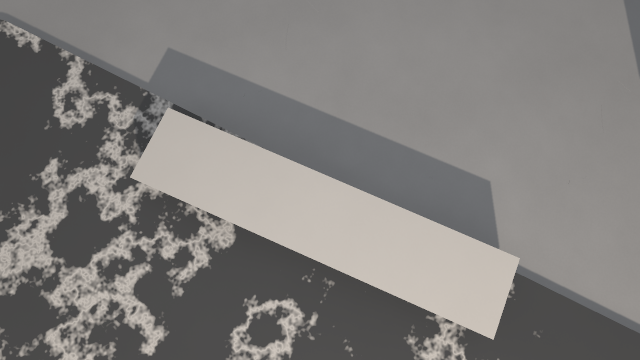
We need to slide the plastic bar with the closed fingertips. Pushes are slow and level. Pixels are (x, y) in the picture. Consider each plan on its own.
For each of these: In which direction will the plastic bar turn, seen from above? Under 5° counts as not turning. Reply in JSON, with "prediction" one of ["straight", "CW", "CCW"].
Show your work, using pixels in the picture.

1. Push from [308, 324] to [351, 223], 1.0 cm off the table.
Center of mass: [321, 218]
Looking along the push, its line passes 1.4 cm right of the center of mass.
Pushing on the right turns it counterclockwise.
Answer: {"prediction": "CCW"}

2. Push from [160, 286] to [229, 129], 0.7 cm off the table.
Center of mass: [321, 218]
Looking along the push, its line passes 6.0 cm left of the center of mass.
Pushing on the left turns it clockwise.
Answer: {"prediction": "CW"}

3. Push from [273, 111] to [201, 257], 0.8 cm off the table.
Center of mass: [321, 218]
Looking along the push, its line passes 4.5 cm right of the center of mass.
Pushing on the right turns it counterclockwise.
Answer: {"prediction": "CCW"}
